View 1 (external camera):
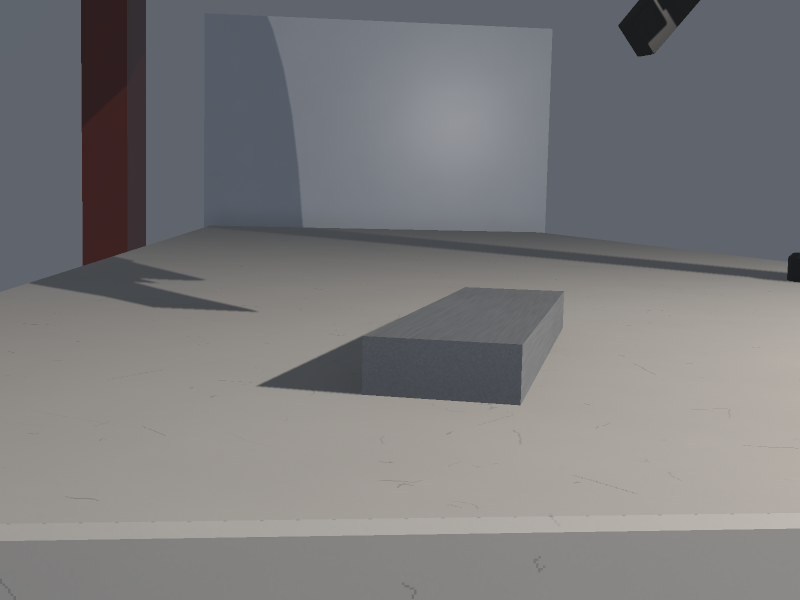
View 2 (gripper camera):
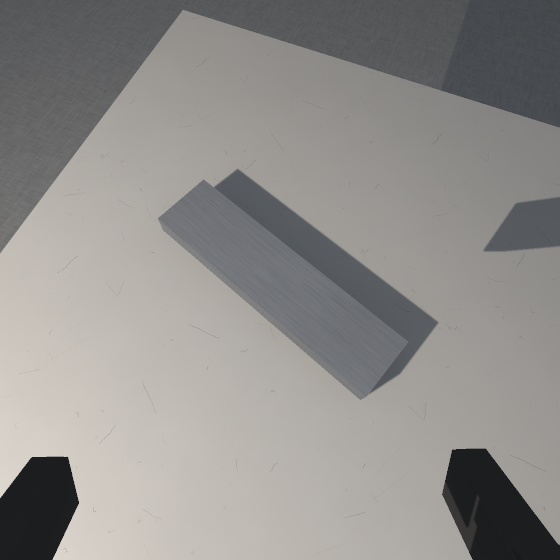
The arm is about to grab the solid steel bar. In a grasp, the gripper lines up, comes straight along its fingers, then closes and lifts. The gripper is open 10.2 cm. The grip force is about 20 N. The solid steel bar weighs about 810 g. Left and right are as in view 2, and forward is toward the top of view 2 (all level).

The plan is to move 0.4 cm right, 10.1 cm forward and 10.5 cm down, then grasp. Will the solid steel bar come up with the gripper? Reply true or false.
false

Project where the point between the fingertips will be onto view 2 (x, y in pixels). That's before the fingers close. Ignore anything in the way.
(273, 280)
